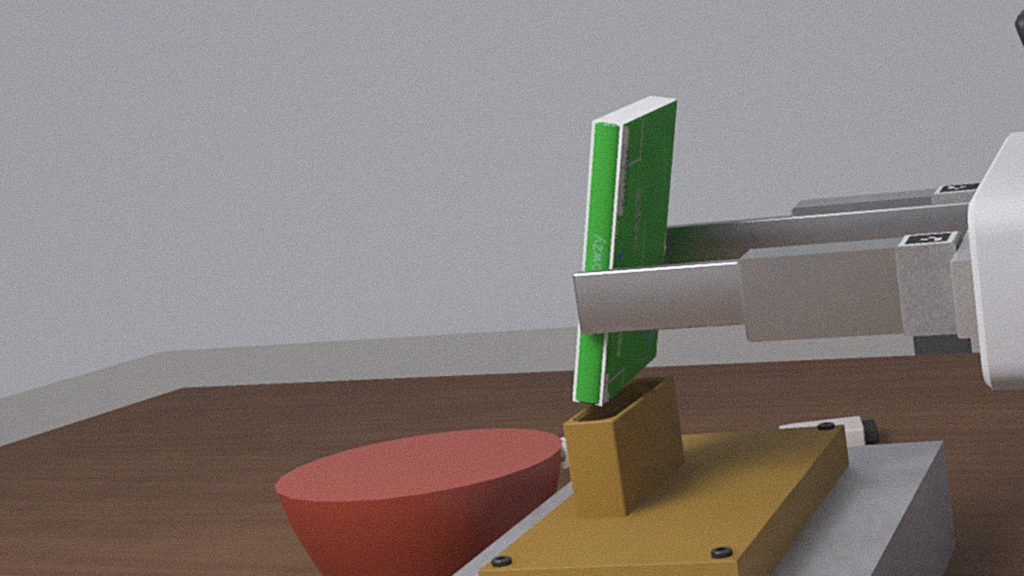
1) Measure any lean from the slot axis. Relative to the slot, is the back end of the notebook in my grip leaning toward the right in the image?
Yes
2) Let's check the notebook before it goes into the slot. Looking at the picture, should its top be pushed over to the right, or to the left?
Left
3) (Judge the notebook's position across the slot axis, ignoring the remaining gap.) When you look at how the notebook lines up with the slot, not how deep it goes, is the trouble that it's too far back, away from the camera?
Yes
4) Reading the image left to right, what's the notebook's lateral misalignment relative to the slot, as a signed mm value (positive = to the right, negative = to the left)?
-0.6 mm
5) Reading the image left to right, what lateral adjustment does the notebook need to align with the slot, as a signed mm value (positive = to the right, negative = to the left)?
+0.6 mm
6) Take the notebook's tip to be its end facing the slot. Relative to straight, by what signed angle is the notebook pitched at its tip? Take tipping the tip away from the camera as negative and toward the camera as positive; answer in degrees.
-8.1°
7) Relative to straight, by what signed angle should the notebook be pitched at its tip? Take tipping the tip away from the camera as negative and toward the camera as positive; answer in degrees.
+8.1°
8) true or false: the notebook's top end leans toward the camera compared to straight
true
